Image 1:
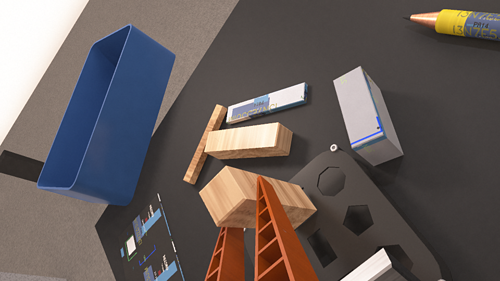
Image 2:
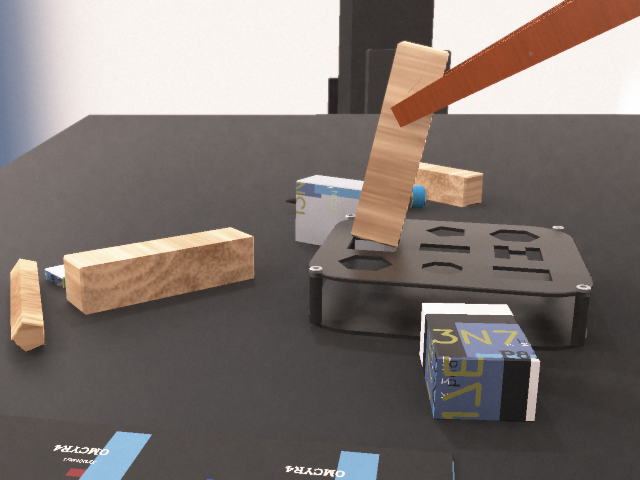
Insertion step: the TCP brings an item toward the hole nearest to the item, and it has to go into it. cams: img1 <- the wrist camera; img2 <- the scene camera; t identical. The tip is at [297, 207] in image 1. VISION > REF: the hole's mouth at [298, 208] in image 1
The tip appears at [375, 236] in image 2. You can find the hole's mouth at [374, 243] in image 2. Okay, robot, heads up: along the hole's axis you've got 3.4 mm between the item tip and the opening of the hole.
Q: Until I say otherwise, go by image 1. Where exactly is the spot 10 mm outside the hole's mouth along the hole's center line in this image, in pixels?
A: [290, 205]
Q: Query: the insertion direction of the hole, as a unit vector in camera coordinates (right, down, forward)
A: [0.63, 0.37, 0.68]
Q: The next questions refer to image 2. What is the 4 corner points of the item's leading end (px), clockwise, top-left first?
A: [358, 225], [398, 236], [394, 247], [352, 236]
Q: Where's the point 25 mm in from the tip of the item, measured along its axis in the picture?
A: [389, 182]
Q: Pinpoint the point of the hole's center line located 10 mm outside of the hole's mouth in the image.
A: [374, 222]
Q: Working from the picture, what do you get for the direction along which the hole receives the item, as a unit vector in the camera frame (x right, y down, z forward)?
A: [-0.01, 0.96, 0.27]
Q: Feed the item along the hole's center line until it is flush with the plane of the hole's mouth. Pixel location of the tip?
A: [375, 243]
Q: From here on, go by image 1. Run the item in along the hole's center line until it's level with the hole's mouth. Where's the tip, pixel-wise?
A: [300, 208]
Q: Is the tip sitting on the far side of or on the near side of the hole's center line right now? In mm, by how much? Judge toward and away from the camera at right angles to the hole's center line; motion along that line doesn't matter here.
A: 0.9 mm to the near side
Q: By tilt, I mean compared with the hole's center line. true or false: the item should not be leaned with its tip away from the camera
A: true
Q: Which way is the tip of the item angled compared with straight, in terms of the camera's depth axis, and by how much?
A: Away from the camera, 10°
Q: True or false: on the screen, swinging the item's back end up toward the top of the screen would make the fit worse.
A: False
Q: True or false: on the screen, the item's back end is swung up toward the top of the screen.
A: False
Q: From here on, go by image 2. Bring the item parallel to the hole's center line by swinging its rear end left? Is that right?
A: yes
